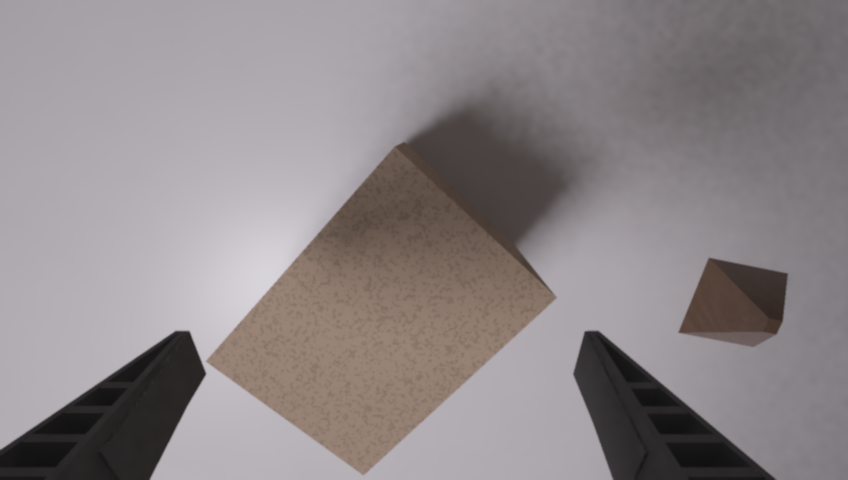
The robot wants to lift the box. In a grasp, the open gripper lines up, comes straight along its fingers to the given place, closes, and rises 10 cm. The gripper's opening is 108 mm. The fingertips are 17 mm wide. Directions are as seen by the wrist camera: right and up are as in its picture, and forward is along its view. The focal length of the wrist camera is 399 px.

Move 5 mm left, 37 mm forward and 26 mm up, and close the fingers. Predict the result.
The fingers miss it, and close on air.

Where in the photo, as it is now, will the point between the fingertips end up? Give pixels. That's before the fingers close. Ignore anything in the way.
(383, 255)

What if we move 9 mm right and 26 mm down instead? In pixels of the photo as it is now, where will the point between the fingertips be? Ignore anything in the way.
(418, 443)

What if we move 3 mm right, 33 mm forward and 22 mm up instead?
(404, 266)
